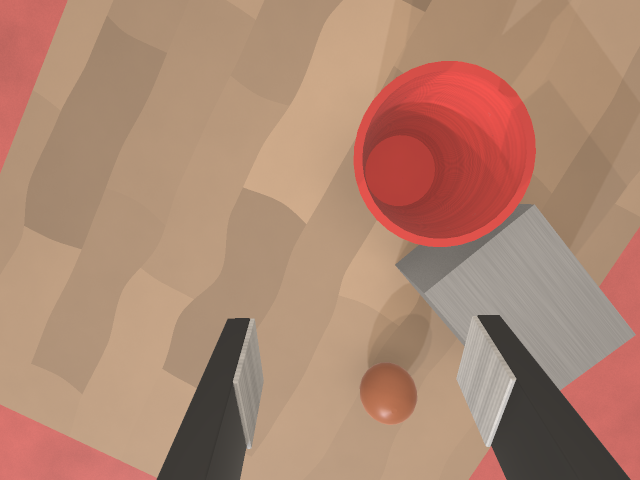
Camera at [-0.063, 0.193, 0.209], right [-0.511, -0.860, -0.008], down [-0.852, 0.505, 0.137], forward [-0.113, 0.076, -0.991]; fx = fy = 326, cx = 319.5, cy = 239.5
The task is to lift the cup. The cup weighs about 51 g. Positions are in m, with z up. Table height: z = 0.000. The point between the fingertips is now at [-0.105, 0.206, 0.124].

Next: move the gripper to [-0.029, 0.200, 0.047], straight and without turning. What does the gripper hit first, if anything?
The cup

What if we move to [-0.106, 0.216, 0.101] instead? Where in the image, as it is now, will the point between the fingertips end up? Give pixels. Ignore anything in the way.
[330, 336]

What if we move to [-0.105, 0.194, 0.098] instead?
[381, 299]
